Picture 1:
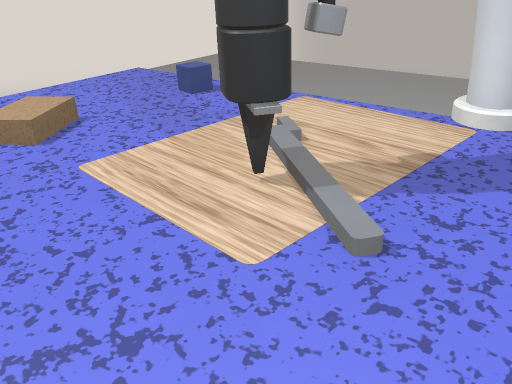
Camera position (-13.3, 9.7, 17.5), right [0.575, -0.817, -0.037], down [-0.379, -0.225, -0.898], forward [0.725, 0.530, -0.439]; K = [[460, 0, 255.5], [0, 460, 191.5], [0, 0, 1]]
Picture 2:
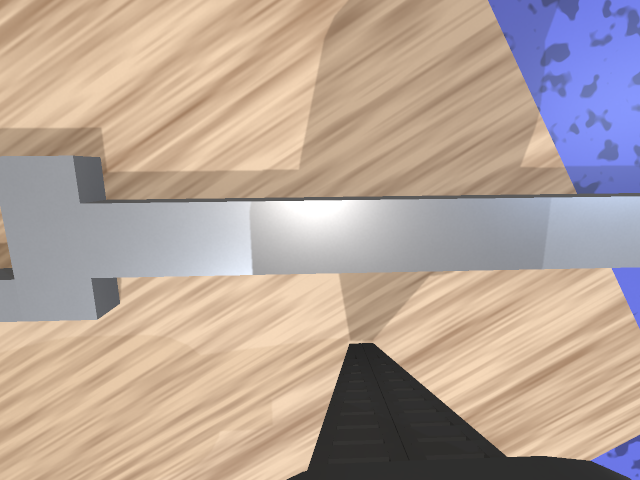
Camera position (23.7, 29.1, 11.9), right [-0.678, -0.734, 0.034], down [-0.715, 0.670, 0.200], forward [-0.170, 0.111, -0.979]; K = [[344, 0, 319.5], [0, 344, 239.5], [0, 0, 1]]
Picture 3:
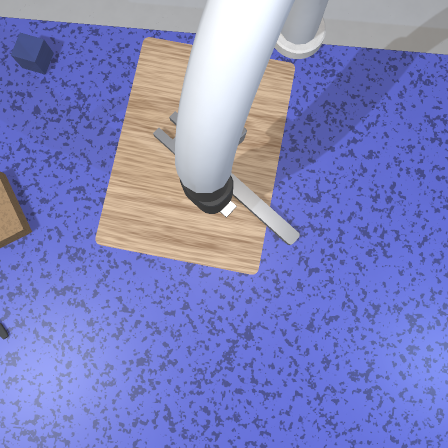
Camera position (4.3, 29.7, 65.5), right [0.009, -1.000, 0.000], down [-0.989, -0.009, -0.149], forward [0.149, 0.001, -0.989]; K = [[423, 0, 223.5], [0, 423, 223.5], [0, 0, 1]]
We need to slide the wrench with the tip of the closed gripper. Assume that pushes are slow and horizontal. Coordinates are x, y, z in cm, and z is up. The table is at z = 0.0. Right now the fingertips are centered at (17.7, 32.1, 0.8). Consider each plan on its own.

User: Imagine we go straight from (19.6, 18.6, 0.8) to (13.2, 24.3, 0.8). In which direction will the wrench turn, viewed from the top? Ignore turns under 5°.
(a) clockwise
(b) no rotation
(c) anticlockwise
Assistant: a

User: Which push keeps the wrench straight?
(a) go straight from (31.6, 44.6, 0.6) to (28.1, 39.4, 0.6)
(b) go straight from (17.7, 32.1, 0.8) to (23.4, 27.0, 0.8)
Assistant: (a)

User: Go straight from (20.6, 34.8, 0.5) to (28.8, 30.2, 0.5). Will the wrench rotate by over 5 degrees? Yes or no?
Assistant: Yes

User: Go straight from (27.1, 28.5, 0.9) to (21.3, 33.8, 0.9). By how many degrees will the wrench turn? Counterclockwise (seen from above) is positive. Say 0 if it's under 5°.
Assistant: 17

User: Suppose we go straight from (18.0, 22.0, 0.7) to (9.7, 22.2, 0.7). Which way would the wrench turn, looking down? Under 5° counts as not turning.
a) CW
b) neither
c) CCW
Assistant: a

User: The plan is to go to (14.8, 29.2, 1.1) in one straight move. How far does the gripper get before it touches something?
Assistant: All the way

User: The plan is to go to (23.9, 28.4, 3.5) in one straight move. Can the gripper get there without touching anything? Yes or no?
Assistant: Yes

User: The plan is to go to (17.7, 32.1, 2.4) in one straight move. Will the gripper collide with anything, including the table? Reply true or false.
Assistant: false

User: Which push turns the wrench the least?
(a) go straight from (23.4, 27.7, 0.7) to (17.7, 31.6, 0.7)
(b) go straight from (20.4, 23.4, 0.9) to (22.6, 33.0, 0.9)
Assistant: (b)
